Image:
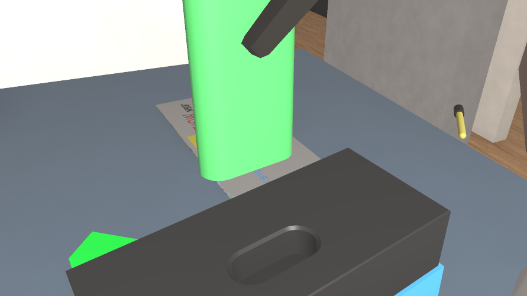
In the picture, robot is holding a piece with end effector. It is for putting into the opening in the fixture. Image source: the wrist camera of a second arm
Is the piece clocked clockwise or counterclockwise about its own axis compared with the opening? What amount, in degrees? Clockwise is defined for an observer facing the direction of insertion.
counterclockwise, 1°
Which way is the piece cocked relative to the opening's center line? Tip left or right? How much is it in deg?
left, 3°
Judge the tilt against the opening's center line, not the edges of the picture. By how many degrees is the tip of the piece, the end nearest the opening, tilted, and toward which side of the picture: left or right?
3° to the left
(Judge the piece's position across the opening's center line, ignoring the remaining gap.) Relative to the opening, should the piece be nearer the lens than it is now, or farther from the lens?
Nearer
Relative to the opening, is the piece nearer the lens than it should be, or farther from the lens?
Farther
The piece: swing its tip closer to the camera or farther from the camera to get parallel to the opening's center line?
farther
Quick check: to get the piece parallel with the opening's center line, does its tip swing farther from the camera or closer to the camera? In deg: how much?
farther, 4°
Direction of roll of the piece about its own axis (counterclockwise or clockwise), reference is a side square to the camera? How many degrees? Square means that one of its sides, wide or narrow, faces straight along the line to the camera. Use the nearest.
counterclockwise, 31°
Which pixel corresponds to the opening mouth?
(275, 253)
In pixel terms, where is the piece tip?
(247, 160)
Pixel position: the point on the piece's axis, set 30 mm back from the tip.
(243, 48)
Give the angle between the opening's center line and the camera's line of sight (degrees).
44°
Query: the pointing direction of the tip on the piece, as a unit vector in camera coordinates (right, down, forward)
[0.00, 0.87, 0.50]
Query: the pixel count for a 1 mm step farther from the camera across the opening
2.4
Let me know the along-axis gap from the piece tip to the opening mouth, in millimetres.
33.9 mm
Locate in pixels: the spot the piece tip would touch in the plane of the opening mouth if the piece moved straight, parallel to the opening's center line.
(255, 251)
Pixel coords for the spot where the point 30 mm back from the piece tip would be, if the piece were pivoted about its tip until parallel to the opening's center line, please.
(237, 51)
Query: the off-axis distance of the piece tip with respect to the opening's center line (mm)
6.0 mm
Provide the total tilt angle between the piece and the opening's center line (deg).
5°
